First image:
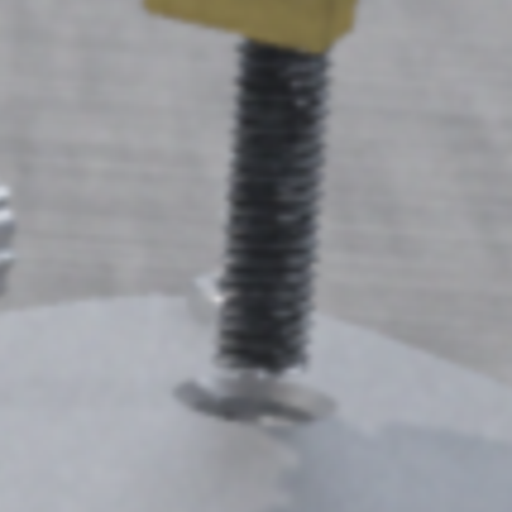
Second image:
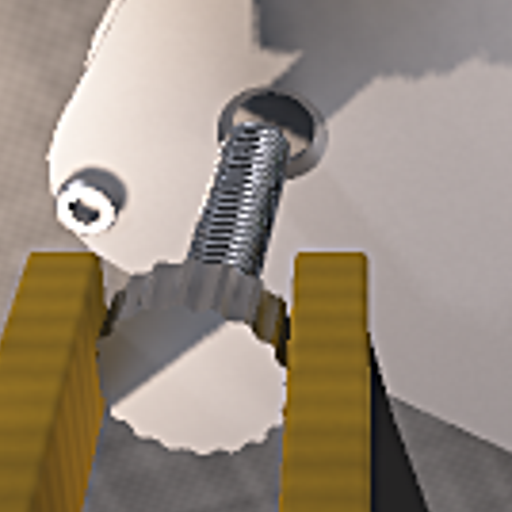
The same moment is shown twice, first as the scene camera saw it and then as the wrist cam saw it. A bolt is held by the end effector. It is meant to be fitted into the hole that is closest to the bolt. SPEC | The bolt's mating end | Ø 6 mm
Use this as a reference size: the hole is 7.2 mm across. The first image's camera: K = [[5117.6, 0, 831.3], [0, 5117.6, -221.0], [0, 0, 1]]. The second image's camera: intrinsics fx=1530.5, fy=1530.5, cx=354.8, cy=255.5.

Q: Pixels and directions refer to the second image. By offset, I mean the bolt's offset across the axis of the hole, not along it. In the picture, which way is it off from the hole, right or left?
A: left

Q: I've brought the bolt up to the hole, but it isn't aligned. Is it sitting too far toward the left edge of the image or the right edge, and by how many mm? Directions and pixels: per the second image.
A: The left edge, 1 mm

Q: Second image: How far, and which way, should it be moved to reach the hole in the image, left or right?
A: 1 mm right

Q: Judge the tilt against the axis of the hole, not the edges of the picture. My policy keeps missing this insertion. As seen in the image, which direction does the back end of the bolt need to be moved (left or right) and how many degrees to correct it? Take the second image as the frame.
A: Right, 3 degrees

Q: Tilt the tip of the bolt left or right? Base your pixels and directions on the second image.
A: Left

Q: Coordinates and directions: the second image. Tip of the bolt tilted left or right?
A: Right

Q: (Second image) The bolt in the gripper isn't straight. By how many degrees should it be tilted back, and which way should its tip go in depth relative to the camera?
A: 3°, tip away from the camera
